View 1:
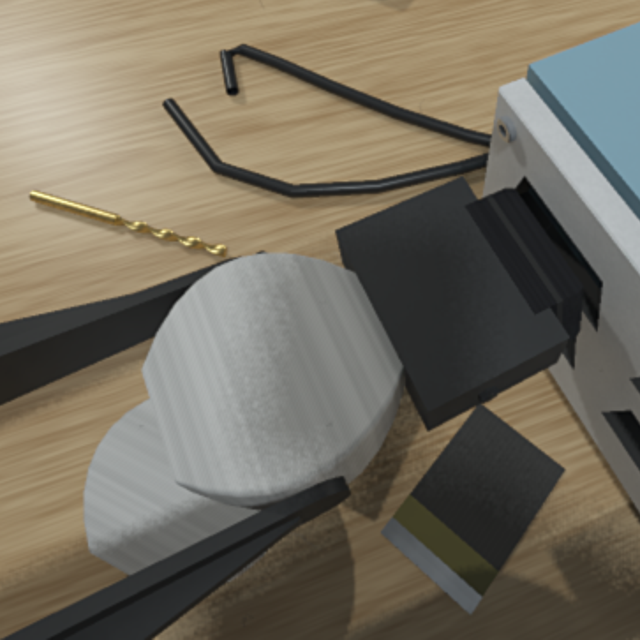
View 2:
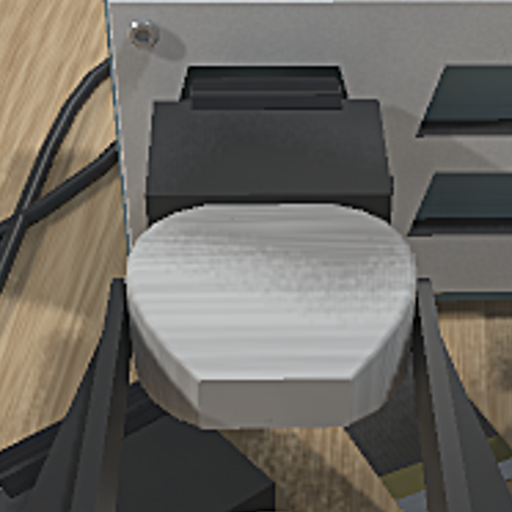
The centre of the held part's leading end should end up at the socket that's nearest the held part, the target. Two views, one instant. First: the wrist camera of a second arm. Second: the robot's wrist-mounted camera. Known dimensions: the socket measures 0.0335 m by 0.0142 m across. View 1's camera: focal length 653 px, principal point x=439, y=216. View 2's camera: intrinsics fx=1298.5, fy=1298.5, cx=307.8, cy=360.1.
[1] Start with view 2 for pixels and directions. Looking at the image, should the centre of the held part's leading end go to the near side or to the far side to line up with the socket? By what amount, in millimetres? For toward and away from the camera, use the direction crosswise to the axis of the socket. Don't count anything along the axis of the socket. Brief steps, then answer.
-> View 2: leading end at x=265, y=109, socket at x=264, y=102
View 1: leading end at x=542, y=251, socket at x=555, y=245
Let g be the gap along the axis, d the offset away from view 2's camera, and s the offset to the right in view 2
s ≈ 0.2 mm
In view 2 it looks 1.0 mm out along the axis: 0.51 g + 0.86 d = 1.0
In view 1 it looks 2.6 mm out along the axis: 0.91 g + 0.37 d - 0.16 s = 2.6
Solving: g = 3.2 mm, d = -0.7 mm
Answer: 0.7 mm to the far side
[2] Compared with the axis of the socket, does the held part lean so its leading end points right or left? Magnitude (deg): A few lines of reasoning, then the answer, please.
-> Leading end at x=265, y=109
50 mm back along its center line: x=271, y=299
If it were straight, that would be at x=273, y=296
The difference has a component of 2.1 px left
At about 7.09 px/mm, that's 2.1 / 7.09 = 0.3 mm
Its back end leans asin(0.3 / 50) = 0° that way
Answer: 0 degrees
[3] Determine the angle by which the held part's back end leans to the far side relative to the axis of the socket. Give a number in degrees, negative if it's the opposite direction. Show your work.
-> Leading end at x=265, y=109
50 mm back along its center line: x=271, y=299
If it were straight, that would be at x=273, y=296
The difference has a component of 2.8 px to the far side
At about 5.49 px/mm, that's 2.8 / 5.49 = 0.5 mm
Its back end leans asin(0.5 / 50) = 1° that way, so its leading end points to the near side
Answer: 1
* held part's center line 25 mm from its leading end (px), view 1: x=423, y=307
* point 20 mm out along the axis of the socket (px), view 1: x=463, y=289
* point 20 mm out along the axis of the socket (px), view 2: x=266, y=168
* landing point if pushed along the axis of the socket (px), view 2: x=265, y=99
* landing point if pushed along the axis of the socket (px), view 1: x=556, y=244
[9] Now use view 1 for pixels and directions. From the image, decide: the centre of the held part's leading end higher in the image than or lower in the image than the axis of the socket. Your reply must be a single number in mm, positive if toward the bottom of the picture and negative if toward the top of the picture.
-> -0.1
